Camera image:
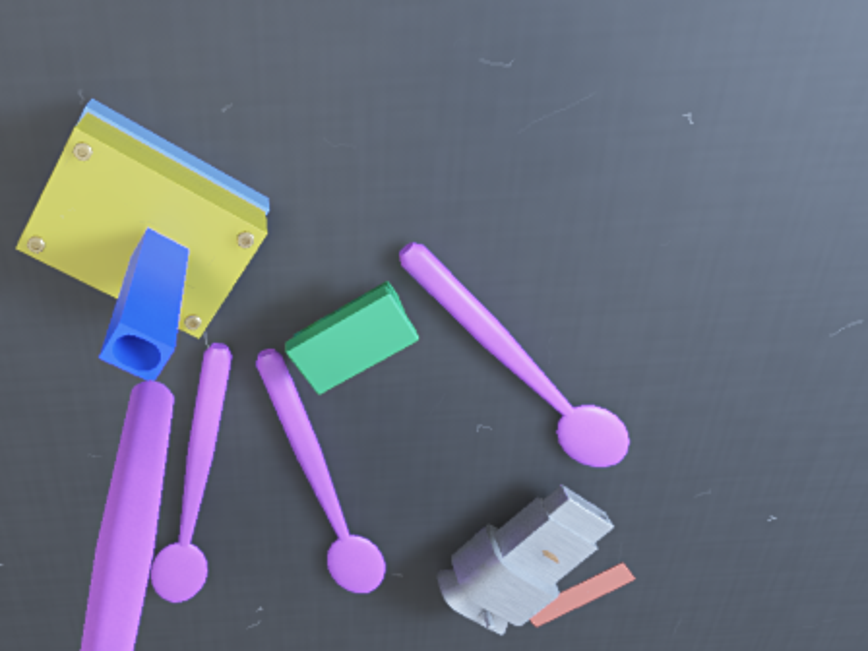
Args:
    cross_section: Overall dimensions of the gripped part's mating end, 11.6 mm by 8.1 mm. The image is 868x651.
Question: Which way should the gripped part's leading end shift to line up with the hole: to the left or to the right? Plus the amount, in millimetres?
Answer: 6.4 mm left
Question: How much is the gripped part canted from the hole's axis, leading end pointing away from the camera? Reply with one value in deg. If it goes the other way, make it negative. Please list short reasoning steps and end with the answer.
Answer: If it were straight, the gripped part would be seen about 35° from end-on
It's seen about 35° from end-on
Its back end leans 35 - 35 = 0°
Answer: 0
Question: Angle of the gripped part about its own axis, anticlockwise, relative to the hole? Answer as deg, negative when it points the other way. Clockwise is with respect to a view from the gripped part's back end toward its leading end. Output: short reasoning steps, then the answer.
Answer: Across its leading end, its midline runs from (141, 384) to (165, 392)
Matched to the hole, that would run from (142, 383) to (164, 394)
So it's rolled about 7° anticlockwise
Answer: 7
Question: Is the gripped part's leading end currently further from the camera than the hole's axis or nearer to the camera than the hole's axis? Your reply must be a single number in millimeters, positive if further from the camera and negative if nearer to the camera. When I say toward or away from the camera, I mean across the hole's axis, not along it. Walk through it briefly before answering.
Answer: Leading end at (153, 388), hole at (136, 353)
Gap along the axis ≈ 0.3 mm
Pushed straight in, it lands at (153, 388)
Its miss has a component of 31.1 px further from the camera
Scale that way ≈ 3.08 px/mm
Offset = 31.1 / 3.08 = 10.1 mm
Answer: 10.1
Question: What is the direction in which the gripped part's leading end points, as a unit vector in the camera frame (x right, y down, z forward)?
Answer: [-0.03, -0.47, 0.88]
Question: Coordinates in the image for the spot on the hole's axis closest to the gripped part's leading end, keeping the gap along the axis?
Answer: (136, 353)
